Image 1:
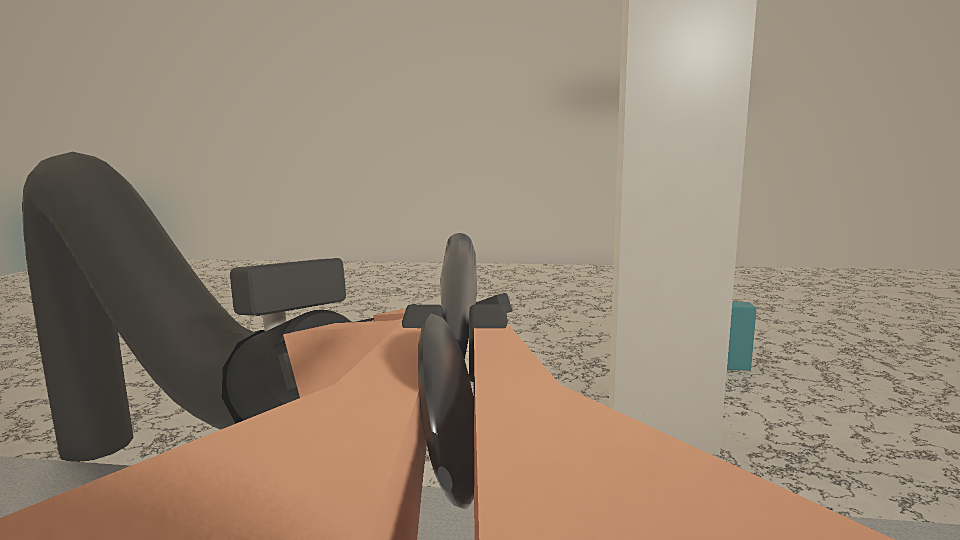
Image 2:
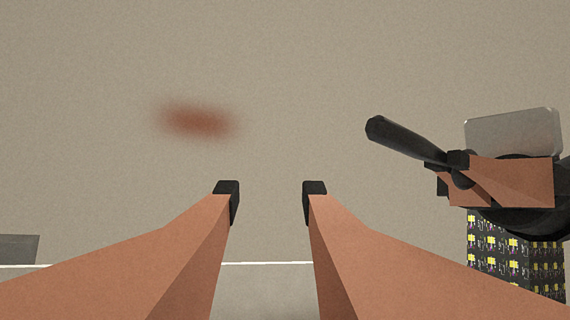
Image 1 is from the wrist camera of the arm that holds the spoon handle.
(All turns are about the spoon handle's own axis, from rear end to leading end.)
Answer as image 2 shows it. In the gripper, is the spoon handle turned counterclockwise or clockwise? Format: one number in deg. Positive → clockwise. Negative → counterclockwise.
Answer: 17
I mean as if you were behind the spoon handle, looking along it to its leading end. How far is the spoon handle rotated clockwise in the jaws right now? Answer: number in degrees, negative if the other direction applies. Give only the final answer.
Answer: -17
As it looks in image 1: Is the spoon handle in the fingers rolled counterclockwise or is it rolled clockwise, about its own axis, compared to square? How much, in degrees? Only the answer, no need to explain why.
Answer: 17 deg counterclockwise
